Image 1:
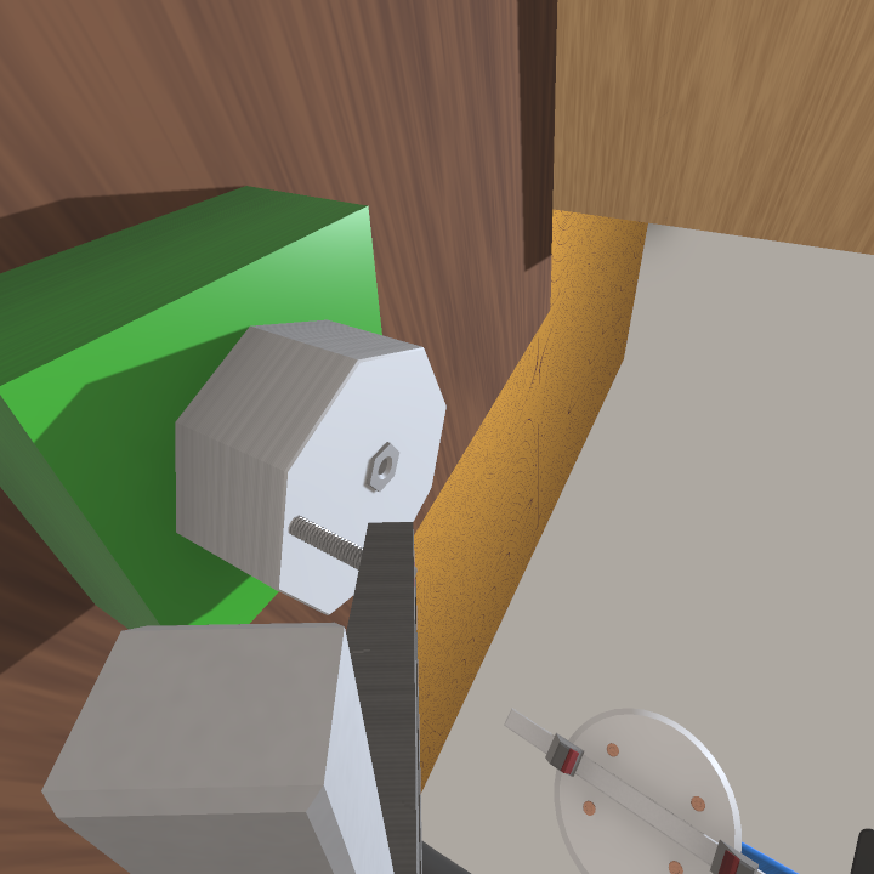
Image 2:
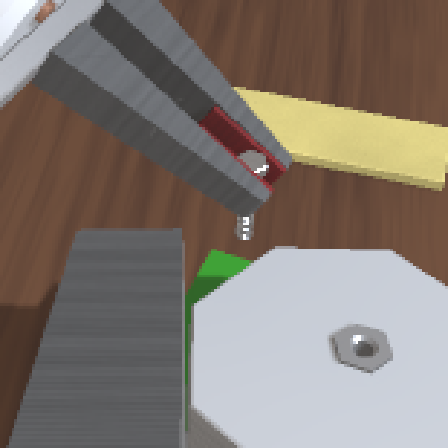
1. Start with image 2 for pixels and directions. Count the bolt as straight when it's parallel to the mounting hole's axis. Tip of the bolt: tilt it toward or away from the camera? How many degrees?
Toward, 7°
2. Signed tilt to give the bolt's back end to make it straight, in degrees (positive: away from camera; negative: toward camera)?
+7°
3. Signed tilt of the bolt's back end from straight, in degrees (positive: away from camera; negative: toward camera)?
-7°
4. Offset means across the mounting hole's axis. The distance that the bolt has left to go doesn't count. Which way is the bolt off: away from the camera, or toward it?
away
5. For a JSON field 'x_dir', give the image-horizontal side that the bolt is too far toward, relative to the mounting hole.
left
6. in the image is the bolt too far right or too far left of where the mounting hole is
too far left
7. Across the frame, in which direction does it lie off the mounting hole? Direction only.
left
